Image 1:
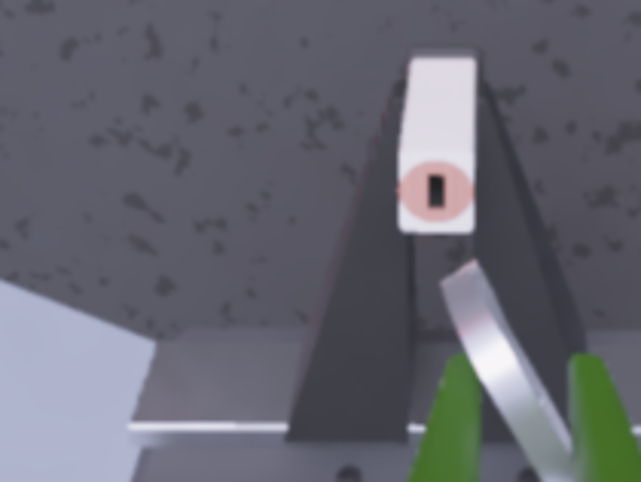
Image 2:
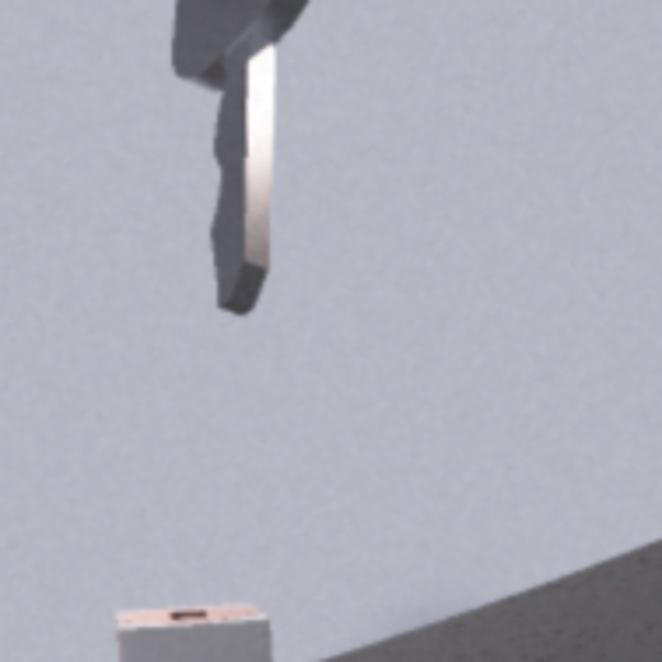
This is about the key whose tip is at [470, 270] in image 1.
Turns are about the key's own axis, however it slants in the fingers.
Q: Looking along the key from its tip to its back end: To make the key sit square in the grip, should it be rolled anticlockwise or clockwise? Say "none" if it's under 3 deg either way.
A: Anticlockwise
